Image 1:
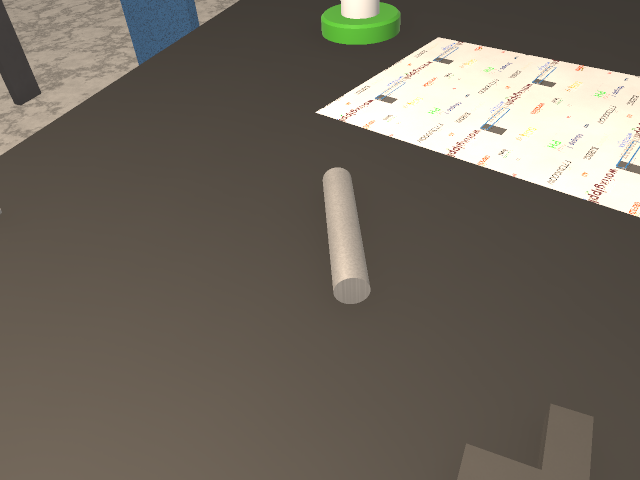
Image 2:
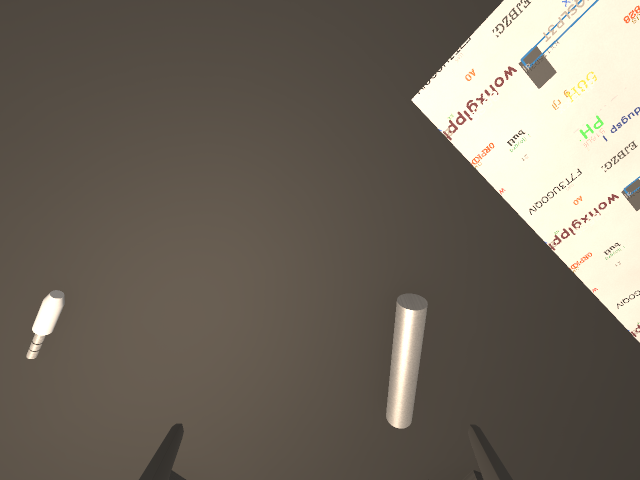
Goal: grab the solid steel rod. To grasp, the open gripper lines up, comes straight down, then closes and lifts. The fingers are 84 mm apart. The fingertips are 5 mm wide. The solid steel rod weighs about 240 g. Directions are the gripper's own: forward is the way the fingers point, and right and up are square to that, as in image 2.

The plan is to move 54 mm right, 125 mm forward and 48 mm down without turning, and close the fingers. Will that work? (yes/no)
yes
